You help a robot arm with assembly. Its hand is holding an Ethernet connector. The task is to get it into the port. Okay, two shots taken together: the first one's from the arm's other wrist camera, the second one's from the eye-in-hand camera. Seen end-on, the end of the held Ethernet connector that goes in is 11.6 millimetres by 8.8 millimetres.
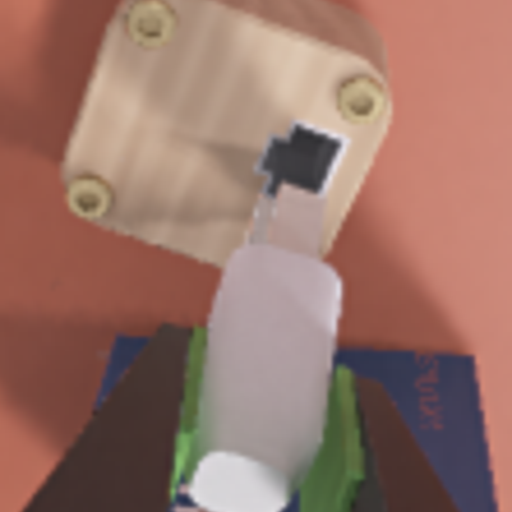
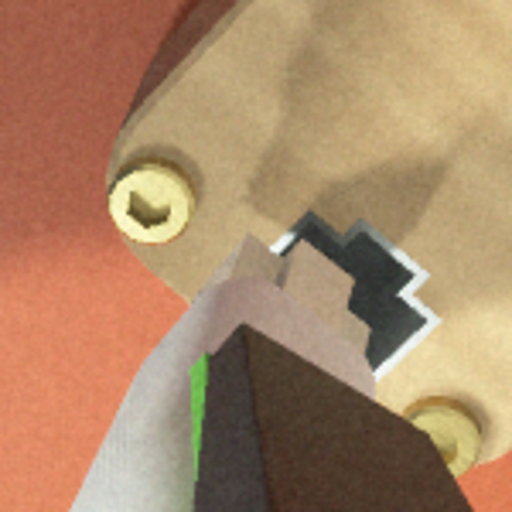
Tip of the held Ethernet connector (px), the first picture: (292, 220)
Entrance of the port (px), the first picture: (304, 166)
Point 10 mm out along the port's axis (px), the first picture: (301, 204)
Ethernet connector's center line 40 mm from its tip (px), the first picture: (248, 442)
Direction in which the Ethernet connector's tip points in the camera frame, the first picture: [0.12, -0.48, 0.87]
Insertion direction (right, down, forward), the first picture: [0.05, -0.43, 0.90]
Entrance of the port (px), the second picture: (338, 301)
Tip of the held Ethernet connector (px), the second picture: (283, 309)
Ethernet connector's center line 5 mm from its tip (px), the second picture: (274, 334)
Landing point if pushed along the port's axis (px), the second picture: (292, 266)
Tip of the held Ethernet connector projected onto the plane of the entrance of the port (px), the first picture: (295, 192)

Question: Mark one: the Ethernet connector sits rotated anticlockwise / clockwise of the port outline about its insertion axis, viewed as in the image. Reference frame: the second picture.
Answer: anticlockwise

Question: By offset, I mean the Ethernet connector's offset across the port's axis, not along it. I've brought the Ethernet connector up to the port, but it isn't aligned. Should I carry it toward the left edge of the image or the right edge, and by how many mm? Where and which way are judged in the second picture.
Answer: The right edge, 4.1 mm

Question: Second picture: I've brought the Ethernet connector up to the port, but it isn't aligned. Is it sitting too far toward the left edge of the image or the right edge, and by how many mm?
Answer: The left edge, 4.1 mm

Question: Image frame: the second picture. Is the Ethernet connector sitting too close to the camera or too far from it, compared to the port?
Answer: Too close

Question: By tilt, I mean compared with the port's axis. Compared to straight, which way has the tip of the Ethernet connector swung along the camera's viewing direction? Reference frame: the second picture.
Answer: Away from the camera

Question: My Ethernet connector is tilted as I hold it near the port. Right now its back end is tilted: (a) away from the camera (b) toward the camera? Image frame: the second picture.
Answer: b
